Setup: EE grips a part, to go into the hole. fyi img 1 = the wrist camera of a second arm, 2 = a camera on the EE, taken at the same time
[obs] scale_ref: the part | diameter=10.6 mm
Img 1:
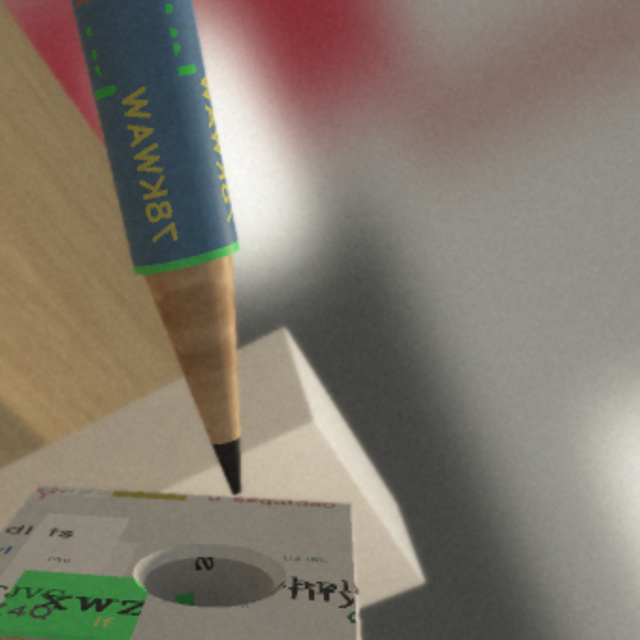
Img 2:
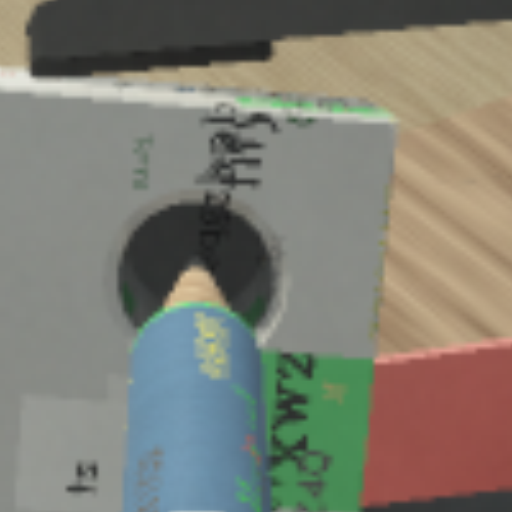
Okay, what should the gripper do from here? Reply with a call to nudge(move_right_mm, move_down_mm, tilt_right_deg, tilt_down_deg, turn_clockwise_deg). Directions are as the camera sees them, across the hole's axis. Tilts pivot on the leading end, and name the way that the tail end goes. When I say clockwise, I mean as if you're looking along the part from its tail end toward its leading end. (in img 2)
nudge(0.0, 2.7, 0, -13, 0)
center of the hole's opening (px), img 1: [209, 573]
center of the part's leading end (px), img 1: [236, 493]
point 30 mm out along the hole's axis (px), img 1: [216, 300]
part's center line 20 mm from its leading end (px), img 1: [197, 309]
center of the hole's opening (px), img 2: [195, 281]
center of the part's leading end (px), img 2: [195, 262]
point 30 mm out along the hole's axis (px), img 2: [196, 321]
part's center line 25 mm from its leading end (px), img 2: [196, 364]
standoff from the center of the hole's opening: 9.6 mm
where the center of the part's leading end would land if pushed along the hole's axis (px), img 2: [195, 252]
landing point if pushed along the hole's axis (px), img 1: [233, 574]

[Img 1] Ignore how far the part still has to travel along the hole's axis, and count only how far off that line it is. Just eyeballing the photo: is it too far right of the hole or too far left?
It's too far right.

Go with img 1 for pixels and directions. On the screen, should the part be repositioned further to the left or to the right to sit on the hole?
It should be repositioned further to the left.
